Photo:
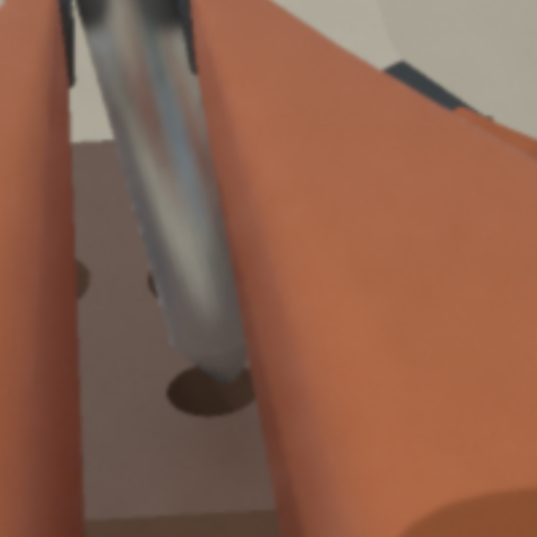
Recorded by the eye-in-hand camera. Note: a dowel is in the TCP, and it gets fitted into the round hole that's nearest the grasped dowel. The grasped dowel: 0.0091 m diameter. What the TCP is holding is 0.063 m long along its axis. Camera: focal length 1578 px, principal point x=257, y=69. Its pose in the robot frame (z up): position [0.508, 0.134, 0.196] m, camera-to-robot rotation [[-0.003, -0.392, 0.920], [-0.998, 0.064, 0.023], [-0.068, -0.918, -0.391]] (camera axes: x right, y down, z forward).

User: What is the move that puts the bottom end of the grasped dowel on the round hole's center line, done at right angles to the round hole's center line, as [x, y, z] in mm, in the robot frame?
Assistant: [1.8, 1.8, 0.0]
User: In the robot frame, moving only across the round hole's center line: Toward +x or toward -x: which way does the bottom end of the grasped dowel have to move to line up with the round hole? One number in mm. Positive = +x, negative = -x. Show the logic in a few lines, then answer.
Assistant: Move to the right ≈ -1.6 mm, along [0.07, -1.00, 0.00]
Move further from the camera ≈ 1.9 mm, along [1.00, 0.07, 0.00]
x: -1.6 × 0.07 + 1.9 × 1.0 = 1.8 mm
Final answer: 1.8
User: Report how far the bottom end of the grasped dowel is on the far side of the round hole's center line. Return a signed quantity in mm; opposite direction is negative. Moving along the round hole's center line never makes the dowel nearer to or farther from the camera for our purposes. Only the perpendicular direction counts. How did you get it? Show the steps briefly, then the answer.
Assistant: Tip at x=228, y=376, round hole at x=213, y=388
Gap along the axis ≈ 2.6 mm
Pushed straight in, it lands at x=230, y=398
Its miss has a component of 10.9 px nearer to the camera
Scale that way ≈ 5.74 px/mm
Offset = 10.9 / 5.74 = 1.9 mm
Final answer: -1.9
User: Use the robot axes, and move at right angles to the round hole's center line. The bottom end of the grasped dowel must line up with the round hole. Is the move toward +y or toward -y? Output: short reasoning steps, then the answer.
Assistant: Move to the right ≈ -1.6 mm, along [0.07, -1.00, 0.00]
Move further from the camera ≈ 1.9 mm, along [1.00, 0.07, 0.00]
y: -1.6 × -1.0 + 1.9 × 0.07 = 1.7 mm
Final answer: +y
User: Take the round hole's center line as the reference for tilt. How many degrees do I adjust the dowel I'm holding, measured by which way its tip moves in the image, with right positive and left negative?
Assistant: -9°
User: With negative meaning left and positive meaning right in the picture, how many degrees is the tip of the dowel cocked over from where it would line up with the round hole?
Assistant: 9°
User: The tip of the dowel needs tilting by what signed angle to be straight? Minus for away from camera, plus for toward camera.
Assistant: -2°
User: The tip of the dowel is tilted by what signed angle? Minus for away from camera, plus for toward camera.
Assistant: +2°
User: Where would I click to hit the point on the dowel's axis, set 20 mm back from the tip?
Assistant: x=181, y=200
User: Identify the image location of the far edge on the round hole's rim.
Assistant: x=211, y=362
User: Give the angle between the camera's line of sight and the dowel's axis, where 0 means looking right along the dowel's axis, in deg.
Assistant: 58
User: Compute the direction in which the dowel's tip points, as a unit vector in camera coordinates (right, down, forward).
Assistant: [0.22, 0.91, 0.36]
